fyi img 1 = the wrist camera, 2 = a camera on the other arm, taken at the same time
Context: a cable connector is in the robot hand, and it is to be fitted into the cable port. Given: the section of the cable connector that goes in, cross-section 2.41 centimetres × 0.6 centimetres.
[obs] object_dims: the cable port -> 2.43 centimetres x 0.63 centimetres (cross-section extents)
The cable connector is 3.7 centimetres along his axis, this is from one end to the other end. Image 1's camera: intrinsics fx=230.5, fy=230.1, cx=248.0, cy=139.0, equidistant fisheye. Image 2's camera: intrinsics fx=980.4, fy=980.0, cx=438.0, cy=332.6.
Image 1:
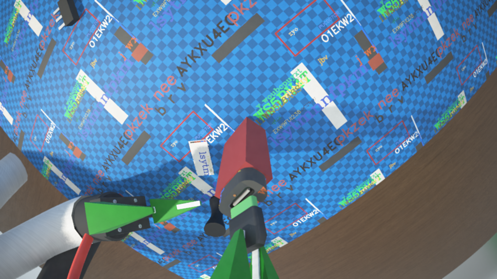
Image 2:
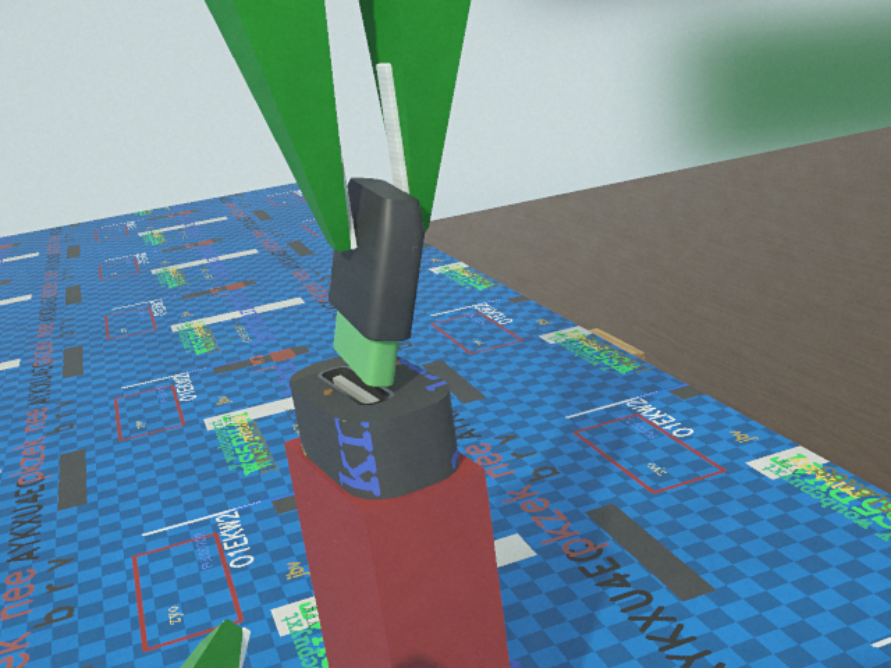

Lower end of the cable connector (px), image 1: (243, 203)
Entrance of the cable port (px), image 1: (241, 198)
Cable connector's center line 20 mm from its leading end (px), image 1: (246, 227)
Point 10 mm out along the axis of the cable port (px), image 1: (240, 208)
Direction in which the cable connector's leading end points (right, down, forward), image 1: [-0.12, -0.64, 0.76]
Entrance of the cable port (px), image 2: (354, 384)
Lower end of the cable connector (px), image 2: (361, 365)
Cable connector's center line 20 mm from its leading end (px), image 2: (373, 272)
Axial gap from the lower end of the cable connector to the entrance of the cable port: 3.7 mm
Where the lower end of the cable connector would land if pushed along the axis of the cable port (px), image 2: (364, 382)
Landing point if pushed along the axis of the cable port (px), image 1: (243, 200)

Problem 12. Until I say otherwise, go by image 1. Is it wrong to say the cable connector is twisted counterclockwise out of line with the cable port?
Yes

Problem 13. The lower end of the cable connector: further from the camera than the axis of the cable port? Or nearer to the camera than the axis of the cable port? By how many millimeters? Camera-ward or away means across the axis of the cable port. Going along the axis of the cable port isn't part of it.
1.5 mm further

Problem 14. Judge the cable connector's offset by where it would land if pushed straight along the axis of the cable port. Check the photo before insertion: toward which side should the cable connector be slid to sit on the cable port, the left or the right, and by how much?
The left, 1.6 mm

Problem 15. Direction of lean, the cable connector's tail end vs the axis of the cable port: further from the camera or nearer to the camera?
Further

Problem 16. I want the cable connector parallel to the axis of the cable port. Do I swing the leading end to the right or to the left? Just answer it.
Right

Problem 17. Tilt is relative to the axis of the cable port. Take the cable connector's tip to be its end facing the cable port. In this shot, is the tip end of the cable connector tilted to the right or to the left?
It's tilted to the left.

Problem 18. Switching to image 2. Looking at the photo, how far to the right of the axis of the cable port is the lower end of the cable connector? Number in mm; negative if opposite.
2.2
